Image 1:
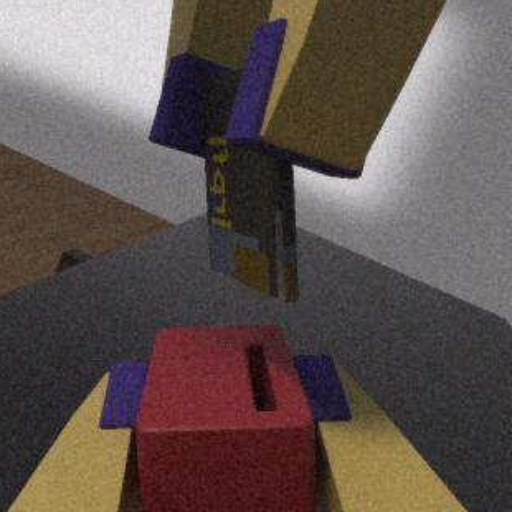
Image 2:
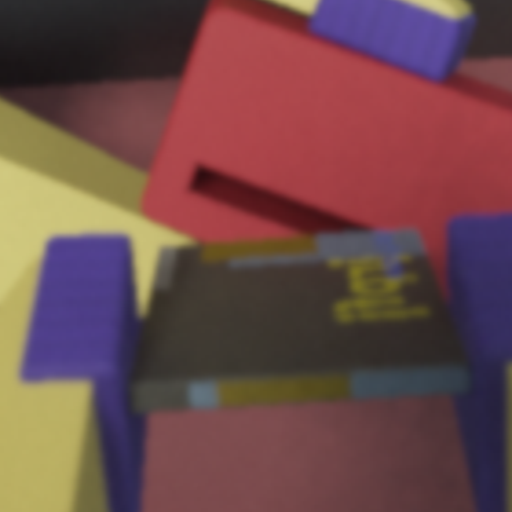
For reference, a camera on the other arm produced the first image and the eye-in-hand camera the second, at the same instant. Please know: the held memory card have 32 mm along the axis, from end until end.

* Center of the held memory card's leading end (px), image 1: [249, 283]
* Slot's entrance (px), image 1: [259, 372]
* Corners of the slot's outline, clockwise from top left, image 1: [245, 344], [262, 343], [278, 409], [256, 410]
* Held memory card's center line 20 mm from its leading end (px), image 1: [243, 150]
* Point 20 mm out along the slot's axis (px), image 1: [253, 247]
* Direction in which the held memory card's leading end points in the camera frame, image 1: [0.06, 0.99, 0.09]
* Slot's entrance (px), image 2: [305, 220]
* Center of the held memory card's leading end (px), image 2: [288, 247]
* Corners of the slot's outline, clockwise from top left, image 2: [197, 165], [424, 249], [414, 276], [187, 192]
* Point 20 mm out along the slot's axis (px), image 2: [311, 284]
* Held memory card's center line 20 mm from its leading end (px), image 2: [294, 326]
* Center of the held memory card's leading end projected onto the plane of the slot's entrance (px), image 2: [286, 203]
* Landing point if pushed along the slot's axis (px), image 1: [254, 379]
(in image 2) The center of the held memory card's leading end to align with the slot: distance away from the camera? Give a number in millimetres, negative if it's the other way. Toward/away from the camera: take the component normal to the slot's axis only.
+2
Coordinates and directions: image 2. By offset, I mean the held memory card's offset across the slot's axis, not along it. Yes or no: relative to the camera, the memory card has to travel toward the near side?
No
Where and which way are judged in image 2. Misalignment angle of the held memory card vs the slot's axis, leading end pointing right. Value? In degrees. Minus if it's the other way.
-1
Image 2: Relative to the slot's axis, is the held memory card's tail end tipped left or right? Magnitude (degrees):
1° right
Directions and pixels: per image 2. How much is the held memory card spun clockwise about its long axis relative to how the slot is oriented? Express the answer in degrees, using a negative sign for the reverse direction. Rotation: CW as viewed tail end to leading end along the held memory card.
-24
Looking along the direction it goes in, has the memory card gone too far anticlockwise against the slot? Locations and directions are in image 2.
Yes
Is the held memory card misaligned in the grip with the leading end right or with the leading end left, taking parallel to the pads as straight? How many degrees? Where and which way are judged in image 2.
0°
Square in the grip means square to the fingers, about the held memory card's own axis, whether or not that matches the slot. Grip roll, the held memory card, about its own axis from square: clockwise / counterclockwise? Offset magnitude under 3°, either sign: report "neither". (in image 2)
neither
